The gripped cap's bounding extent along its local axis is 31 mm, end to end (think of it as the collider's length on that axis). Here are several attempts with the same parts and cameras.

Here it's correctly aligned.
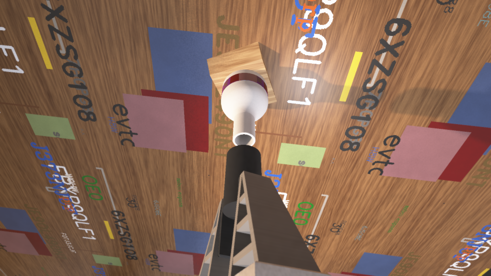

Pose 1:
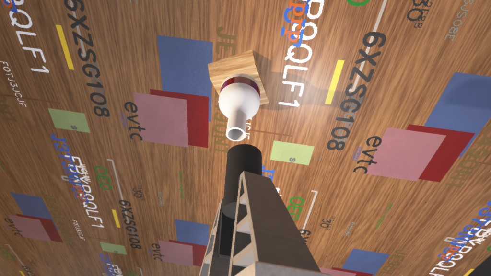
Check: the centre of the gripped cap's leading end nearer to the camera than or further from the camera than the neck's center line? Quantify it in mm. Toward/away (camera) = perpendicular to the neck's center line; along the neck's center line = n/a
Nearer, 14.0 mm
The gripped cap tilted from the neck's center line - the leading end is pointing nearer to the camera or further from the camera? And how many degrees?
Nearer, 3°
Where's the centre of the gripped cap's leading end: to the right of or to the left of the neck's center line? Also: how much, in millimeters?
Right, 5.9 mm
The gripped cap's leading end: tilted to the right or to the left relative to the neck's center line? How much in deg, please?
Left, 2°
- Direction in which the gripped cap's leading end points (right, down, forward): [0.03, -0.74, 0.67]

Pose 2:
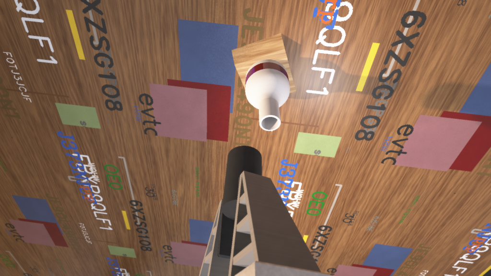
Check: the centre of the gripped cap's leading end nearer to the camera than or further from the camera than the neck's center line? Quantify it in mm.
Further, 0.9 mm
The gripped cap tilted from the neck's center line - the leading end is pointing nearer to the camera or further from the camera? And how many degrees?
Further, 2°
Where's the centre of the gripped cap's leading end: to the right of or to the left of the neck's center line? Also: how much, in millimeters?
Left, 14.3 mm
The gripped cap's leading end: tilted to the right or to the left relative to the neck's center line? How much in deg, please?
Right, 1°
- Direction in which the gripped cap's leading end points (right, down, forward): [0.04, -0.68, 0.73]
